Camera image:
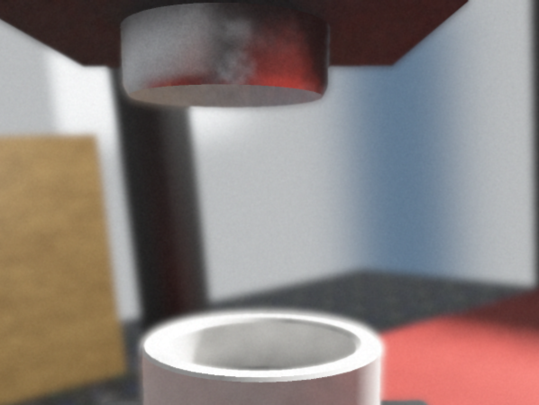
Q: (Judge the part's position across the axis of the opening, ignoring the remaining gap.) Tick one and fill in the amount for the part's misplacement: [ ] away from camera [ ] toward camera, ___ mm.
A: Toward camera, 2.3 mm
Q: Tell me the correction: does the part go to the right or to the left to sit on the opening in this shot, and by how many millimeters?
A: To the right, 3.7 millimeters
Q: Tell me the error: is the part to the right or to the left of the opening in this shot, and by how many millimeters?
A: To the left, 3.7 millimeters
